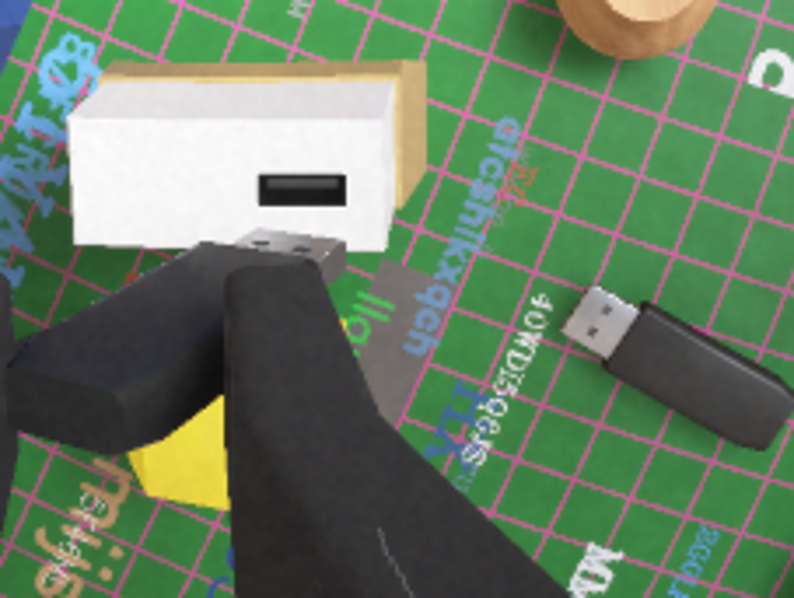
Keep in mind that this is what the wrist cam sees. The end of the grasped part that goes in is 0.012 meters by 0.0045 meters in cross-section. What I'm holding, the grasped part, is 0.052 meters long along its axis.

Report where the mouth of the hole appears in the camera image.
(301, 190)
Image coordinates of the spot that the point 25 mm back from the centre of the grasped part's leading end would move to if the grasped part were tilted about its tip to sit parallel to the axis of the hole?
(269, 333)
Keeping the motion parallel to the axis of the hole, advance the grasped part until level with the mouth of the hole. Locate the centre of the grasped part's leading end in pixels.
(322, 189)
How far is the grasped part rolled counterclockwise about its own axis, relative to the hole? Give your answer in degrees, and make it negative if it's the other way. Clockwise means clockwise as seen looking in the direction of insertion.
-2
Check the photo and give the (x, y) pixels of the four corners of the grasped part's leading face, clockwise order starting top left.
(256, 226), (346, 239), (346, 273), (256, 259)
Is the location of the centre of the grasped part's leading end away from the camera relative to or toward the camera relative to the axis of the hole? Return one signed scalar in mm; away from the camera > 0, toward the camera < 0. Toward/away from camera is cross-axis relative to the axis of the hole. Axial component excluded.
-1
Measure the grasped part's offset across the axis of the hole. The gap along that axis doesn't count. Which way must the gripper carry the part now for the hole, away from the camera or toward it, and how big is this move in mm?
Away from the camera, 1 mm.
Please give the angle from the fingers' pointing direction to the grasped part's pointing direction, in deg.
30
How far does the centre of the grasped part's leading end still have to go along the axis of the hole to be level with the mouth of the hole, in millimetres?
23 mm
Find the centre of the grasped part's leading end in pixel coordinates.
(300, 249)
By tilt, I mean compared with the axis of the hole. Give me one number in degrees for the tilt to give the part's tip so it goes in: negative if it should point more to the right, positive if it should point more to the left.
+17°
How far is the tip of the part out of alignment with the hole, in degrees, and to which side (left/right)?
17 degrees, right
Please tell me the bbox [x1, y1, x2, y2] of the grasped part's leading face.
[256, 226, 346, 273]
